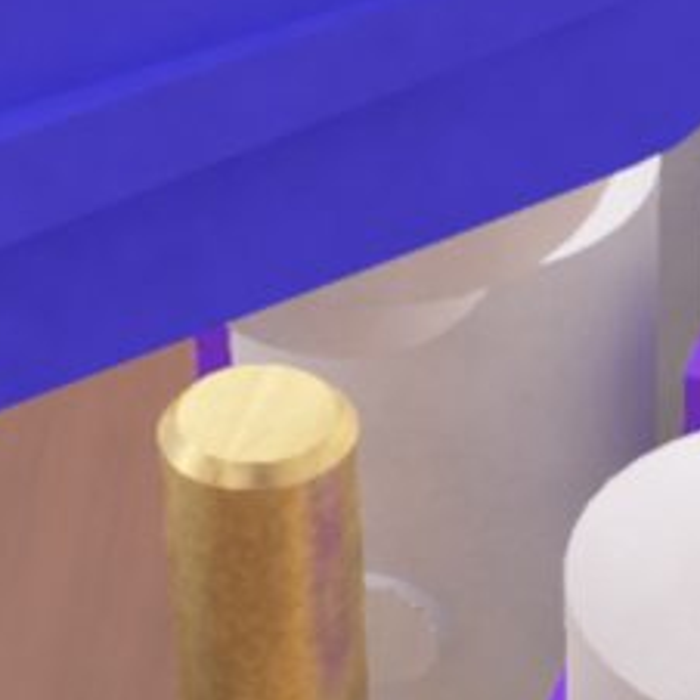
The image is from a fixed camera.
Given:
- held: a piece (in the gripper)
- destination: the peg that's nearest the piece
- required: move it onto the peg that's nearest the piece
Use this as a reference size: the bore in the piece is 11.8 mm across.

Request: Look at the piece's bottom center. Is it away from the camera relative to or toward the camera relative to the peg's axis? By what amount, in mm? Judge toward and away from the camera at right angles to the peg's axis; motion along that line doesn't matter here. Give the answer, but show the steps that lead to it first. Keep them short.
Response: Bottom at x=324, y=217, peg at x=256, y=412
Gap along the axis ≈ 14.1 mm
Pushed straight on, it lands at x=335, y=432
Its miss has a component of 24.2 px toward the camera
Scale that way ≈ 11.12 px/mm
Offset = 24.2 / 11.12 = 2.2 mm
=> 2.2 mm toward
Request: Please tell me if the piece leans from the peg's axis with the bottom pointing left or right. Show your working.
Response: Bottom at x=324, y=217
10 mm back along its center line: x=350, y=94
If it were straight, that would be at x=316, y=53
The difference has a component of 31.0 px right
At about 19.91 px/mm, that's 31.0 / 19.91 = 1.6 mm
Its upper end leans asin(1.6 / 10) = 9° that way, so its bottom points left
=> Left
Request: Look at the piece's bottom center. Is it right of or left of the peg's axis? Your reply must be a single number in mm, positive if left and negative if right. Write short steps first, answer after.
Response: Bottom at x=324, y=217, peg at x=256, y=412
Gap along the axis ≈ 14.1 mm
Pushed straight on, it lands at x=335, y=432
Its miss has a component of 76.9 px right
Scale that way ≈ 18.41 px/mm
Offset = 76.9 / 18.41 = 4.2 mm
=> -4.2
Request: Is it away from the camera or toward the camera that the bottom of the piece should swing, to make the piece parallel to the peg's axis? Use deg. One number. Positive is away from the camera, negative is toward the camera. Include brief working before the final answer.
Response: If it were straight, the piece would be seen about 56° from end-on
It's seen about 39° from end-on
Its upper end leans 56 - 39 = 17° toward the camera, so its bottom points away from the camera
=> -17
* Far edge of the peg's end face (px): x=254, y=365
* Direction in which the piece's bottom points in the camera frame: [-0.12, 0.59, 0.80]
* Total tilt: 20 degrees
